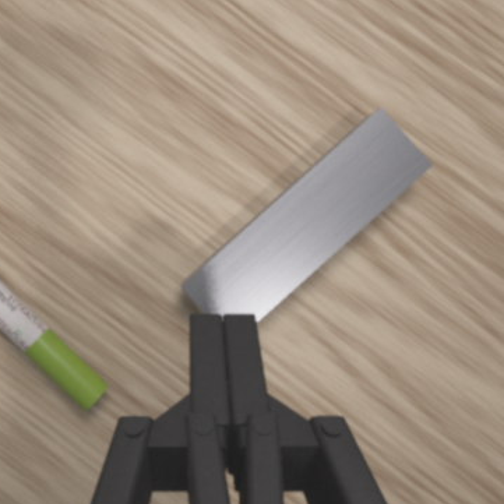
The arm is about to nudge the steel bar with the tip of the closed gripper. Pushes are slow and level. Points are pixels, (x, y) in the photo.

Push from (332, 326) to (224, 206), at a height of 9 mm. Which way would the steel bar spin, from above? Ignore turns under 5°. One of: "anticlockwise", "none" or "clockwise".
clockwise
